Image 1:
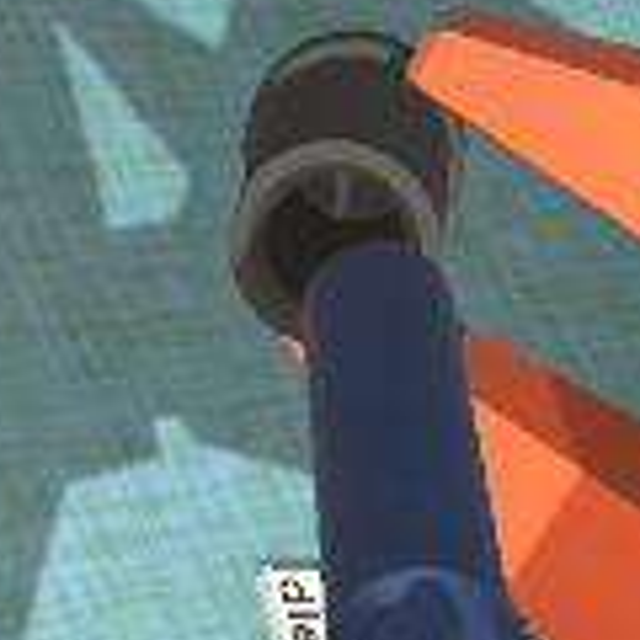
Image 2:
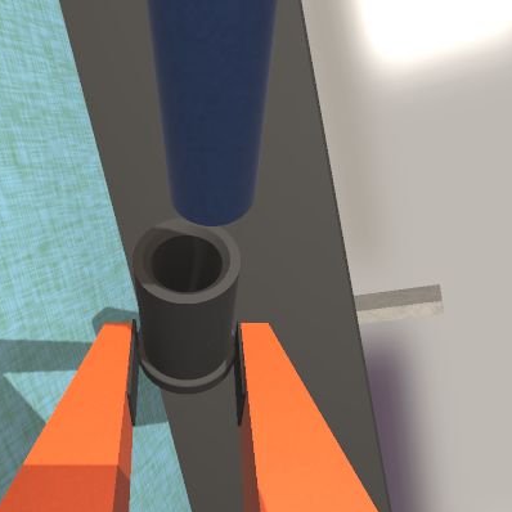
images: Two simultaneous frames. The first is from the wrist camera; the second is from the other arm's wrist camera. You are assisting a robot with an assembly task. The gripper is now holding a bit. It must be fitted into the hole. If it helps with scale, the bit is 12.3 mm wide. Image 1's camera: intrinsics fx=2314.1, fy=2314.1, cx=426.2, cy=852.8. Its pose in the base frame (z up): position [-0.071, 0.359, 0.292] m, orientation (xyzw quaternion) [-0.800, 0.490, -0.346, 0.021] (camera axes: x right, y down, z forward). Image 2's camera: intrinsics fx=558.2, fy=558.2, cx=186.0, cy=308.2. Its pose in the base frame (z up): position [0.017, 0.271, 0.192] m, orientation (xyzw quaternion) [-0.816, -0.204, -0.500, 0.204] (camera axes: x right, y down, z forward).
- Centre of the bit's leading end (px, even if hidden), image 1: [377, 305]
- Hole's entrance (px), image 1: [335, 249]
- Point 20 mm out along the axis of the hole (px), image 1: [319, 328]
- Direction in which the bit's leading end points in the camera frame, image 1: [-0.07, -0.63, 0.77]
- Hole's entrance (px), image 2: [186, 258]
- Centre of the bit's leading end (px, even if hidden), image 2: [212, 194]
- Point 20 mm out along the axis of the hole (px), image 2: [186, 173]
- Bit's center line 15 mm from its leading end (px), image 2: [212, 118]
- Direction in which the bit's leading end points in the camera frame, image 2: [0.04, 0.41, 0.91]
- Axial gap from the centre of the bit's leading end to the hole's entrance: 19 mm
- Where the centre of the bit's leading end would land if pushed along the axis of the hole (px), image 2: [208, 273]
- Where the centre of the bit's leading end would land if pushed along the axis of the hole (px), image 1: [387, 231]
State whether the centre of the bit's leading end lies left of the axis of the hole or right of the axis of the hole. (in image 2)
Right
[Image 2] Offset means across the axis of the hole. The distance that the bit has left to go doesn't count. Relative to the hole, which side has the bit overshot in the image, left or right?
Right
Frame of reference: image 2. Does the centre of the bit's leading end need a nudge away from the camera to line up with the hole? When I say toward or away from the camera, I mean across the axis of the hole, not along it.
Yes
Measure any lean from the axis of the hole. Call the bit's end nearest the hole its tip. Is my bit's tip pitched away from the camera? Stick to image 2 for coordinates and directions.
Yes.
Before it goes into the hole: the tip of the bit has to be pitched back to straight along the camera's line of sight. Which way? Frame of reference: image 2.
Toward the lens
